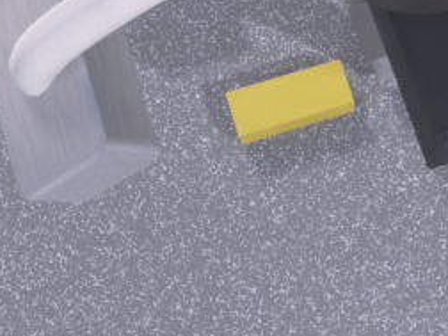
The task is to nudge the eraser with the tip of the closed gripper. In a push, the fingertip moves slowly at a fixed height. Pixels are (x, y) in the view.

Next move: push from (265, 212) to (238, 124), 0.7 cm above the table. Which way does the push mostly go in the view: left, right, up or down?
up

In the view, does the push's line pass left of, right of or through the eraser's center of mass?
Left of it

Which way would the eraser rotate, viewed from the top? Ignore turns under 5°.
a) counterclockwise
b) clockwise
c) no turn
b
